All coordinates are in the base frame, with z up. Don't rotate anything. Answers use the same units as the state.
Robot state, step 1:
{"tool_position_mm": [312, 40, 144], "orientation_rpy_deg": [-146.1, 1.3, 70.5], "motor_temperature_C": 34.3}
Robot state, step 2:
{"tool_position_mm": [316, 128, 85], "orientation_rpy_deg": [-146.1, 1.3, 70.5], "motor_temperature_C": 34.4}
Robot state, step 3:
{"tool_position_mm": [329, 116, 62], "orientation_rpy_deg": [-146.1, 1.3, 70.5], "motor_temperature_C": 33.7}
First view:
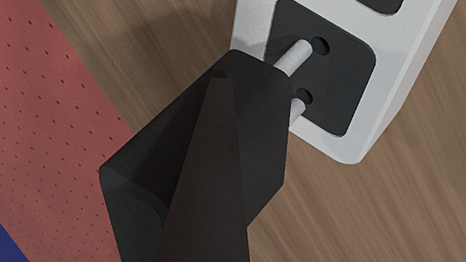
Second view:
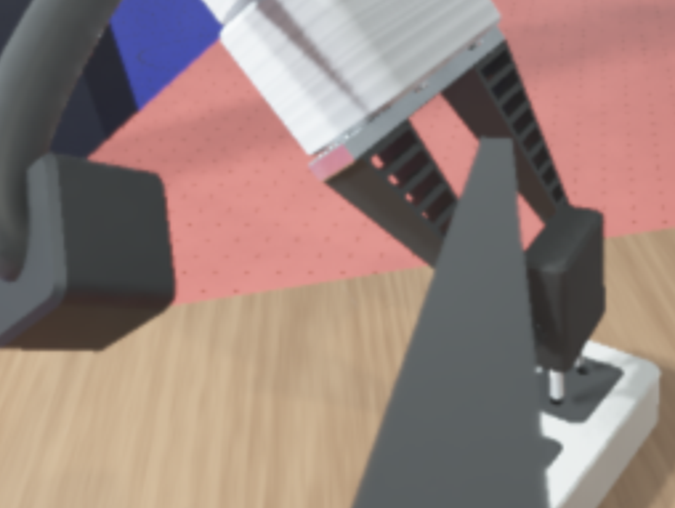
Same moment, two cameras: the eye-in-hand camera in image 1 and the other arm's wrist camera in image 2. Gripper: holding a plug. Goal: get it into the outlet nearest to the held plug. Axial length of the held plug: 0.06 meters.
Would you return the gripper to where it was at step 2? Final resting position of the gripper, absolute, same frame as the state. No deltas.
[316, 128, 85]
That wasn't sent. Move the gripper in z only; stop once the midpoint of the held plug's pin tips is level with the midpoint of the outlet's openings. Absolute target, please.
[329, 116, 57]
